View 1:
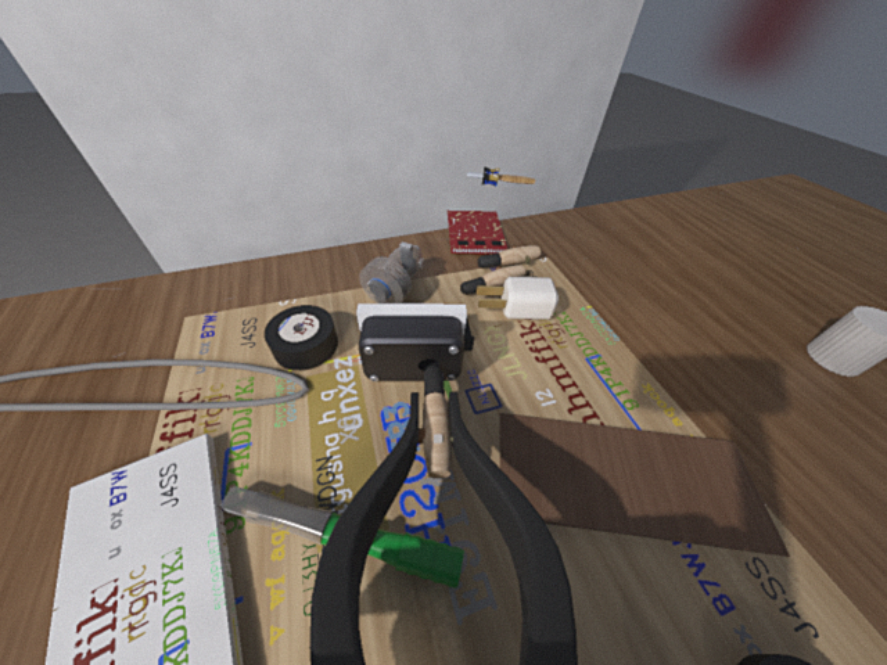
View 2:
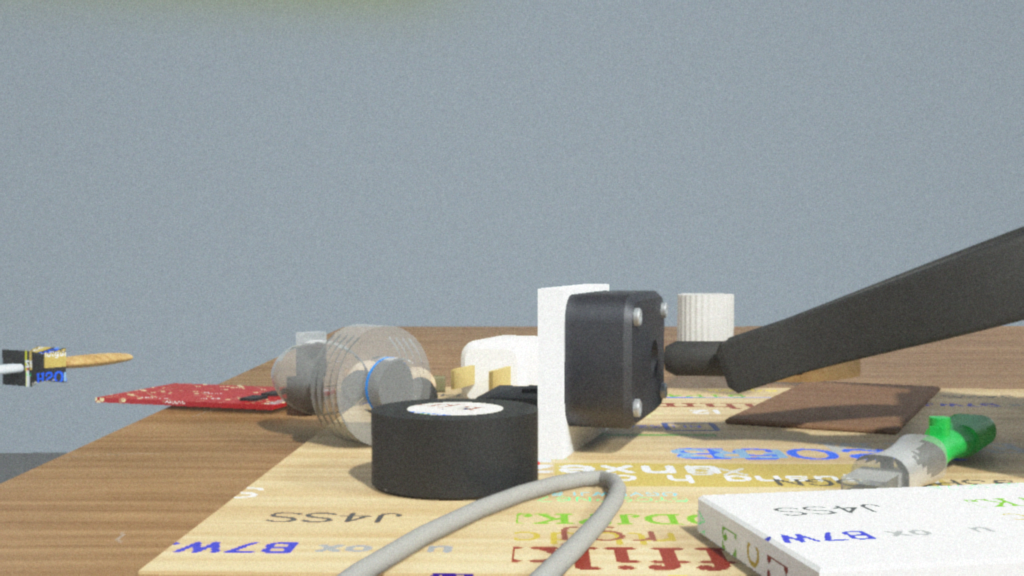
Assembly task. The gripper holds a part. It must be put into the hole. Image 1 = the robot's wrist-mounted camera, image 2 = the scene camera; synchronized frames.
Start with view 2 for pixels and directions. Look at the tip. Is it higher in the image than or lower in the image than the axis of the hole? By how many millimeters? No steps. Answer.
higher, 0.3 mm
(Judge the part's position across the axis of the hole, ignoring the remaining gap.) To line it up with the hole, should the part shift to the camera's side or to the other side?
the camera's side
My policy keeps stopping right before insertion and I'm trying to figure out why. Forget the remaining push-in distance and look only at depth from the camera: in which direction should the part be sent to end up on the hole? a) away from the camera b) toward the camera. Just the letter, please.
b
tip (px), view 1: [433, 369]
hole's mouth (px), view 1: [428, 365]
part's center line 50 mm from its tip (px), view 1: [439, 472]
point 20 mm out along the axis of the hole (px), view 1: [429, 400]
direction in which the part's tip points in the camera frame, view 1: [-0.07, -0.73, 0.68]
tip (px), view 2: [665, 358]
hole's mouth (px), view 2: [654, 359]
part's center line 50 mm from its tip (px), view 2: [857, 359]
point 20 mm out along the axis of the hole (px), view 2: [729, 361]
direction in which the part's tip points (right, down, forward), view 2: [-0.96, 0.01, 0.27]
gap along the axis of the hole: 2.7 mm
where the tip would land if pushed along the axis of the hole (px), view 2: [656, 358]
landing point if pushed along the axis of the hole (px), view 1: [433, 365]
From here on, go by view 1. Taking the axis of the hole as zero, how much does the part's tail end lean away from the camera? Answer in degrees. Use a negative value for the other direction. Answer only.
-0.9
